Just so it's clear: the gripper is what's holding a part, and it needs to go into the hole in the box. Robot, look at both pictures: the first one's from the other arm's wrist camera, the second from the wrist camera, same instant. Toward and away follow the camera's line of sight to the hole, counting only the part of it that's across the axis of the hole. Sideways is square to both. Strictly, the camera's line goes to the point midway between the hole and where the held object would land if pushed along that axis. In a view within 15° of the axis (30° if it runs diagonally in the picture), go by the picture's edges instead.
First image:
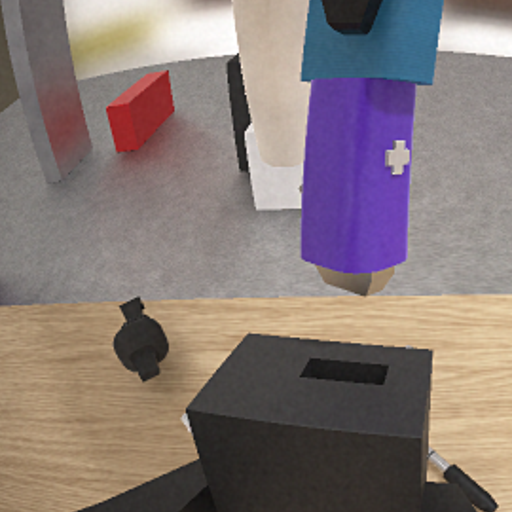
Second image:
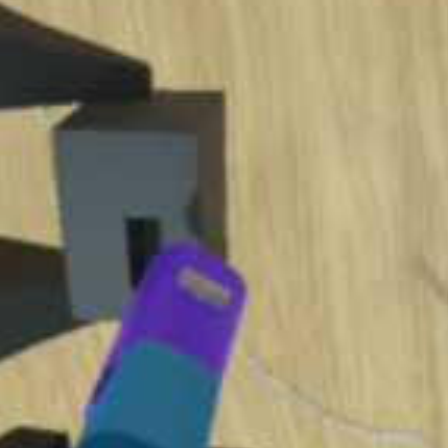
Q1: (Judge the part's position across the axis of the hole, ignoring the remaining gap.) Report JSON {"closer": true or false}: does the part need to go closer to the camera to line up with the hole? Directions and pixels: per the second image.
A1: {"closer": false}

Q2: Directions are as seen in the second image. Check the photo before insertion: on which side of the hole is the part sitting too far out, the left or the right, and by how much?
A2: The right, 9.7 mm

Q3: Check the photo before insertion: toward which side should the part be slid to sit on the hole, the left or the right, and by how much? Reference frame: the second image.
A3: The left, 9.7 mm

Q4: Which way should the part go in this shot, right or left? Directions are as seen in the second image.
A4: It should go left.

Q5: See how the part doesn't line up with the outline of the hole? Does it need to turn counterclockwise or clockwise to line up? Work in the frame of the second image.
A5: counterclockwise

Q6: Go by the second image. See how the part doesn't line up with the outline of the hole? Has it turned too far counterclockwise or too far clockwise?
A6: clockwise

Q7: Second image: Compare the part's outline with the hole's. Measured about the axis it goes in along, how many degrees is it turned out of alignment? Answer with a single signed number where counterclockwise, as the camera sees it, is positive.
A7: -30 degrees
